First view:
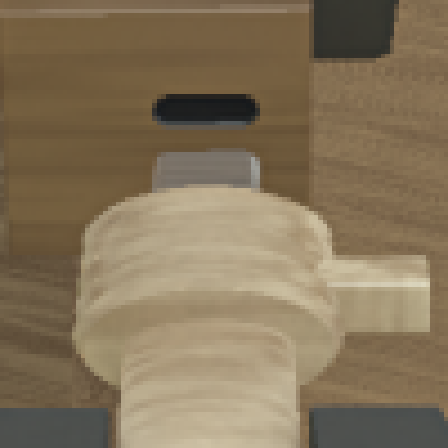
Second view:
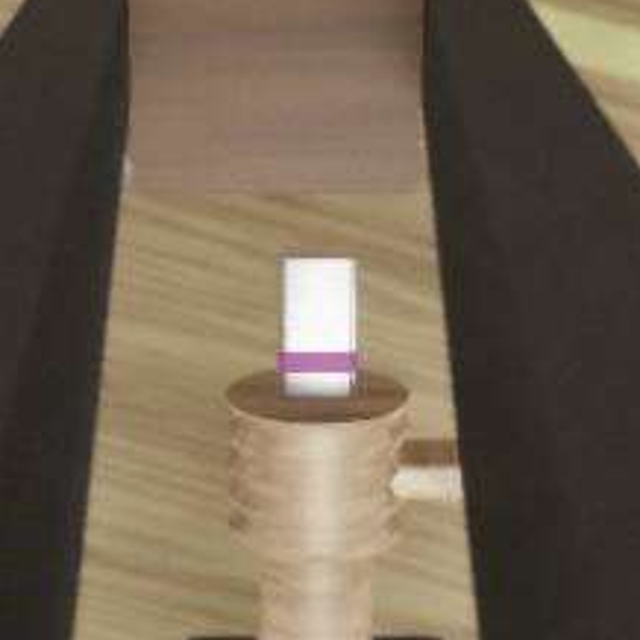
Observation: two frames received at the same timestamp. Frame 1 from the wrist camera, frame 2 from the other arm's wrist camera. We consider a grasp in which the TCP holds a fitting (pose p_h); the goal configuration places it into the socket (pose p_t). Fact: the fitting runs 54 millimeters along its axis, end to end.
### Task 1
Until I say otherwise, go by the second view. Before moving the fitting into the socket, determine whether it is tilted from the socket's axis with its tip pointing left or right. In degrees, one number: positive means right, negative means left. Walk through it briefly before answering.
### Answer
Tip at [318, 253]
30 mm back along its center line: [316, 569]
If it were straight, that would be at [316, 569]
The difference has a component of 0.0 px right
At about 11.68 px/mm, that's 0.0 / 11.68 = 0.0 mm
Its back end leans asin(0.0 / 30) = 0° that way
Answer: 0

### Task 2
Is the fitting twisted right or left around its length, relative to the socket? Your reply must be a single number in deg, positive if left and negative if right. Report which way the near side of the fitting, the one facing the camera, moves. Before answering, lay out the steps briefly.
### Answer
Across its tip, its midline runs from [278, 253] to [358, 253]
Matched to the socket, that would run from [278, 253] to [358, 253]
So it's rolled about 0°
Answer: 0
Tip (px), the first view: [206, 162]
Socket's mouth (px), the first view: [205, 111]
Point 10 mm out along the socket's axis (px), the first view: [206, 167]
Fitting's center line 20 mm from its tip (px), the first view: [207, 297]
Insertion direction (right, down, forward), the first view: [0.02, -0.36, 0.93]
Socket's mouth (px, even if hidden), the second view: [319, 150]
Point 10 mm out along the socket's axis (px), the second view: [318, 263]
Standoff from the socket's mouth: 9.1 mm
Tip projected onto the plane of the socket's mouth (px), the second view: [319, 150]
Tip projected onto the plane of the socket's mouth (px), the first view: [205, 111]

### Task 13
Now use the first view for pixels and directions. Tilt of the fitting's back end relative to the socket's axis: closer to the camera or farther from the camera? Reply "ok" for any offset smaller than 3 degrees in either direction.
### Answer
ok
